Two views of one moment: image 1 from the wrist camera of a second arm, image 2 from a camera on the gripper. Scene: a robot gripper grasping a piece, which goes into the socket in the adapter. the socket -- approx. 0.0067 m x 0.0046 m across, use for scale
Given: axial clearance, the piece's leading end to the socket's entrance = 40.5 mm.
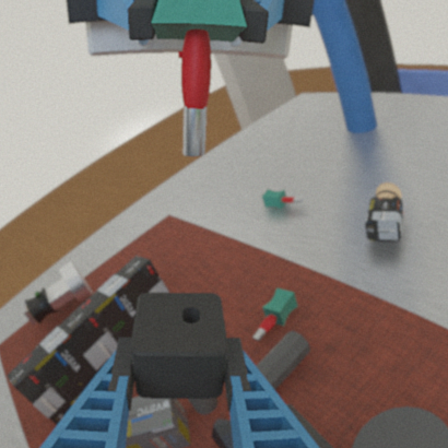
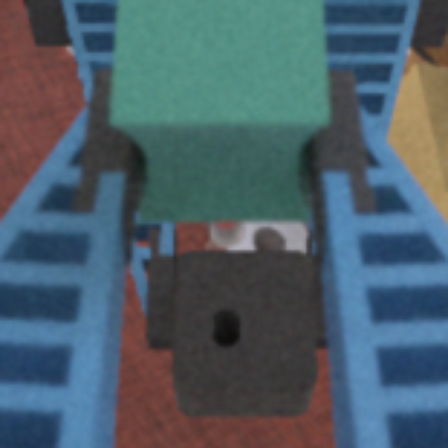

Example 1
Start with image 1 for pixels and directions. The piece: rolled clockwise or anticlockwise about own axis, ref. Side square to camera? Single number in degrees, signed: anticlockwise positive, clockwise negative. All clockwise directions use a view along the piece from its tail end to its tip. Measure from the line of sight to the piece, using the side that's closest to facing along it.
2
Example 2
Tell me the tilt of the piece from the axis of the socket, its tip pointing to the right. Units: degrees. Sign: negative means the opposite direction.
-1
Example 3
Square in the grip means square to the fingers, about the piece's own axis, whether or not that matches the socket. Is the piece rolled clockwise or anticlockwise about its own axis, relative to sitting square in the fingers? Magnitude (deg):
0°
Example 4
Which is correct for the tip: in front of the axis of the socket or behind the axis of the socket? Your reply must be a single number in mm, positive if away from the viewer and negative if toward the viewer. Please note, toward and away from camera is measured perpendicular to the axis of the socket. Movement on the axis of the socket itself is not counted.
1.4
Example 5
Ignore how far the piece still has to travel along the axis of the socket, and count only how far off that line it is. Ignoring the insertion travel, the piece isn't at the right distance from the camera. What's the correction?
Bring it closer to the camera.
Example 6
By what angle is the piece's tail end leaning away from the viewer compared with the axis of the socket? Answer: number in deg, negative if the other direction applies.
8
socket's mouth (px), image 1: [191, 315]
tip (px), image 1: [193, 154]
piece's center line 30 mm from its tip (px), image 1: [197, 12]
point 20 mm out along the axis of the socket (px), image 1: [192, 245]
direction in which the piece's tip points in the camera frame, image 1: [-0.02, 0.89, 0.45]
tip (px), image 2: [227, 224]
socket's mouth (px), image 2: [226, 328]
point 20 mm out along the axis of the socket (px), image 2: [226, 279]
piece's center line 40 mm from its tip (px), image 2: [221, 77]
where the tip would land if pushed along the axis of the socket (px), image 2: [226, 336]
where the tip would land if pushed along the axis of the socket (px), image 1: [190, 311]
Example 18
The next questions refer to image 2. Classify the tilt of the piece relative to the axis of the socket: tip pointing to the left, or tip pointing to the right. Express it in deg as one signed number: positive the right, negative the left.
1
